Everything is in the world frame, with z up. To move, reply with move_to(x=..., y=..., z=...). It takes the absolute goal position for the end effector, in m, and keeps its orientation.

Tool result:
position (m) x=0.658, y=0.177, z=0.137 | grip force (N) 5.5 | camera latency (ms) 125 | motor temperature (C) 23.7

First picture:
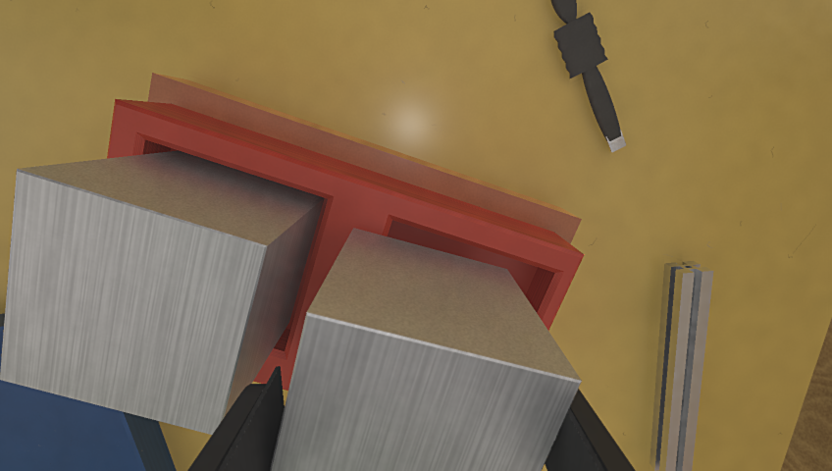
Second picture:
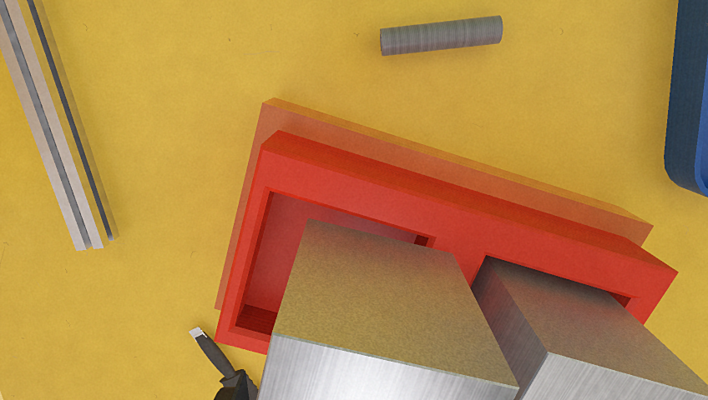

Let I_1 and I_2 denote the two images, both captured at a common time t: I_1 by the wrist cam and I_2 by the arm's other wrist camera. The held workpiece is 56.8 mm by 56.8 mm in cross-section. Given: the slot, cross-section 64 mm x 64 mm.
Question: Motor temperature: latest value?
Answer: 23.7 C

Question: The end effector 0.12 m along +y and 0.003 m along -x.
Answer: move_to(x=0.655, y=0.297, z=0.137)
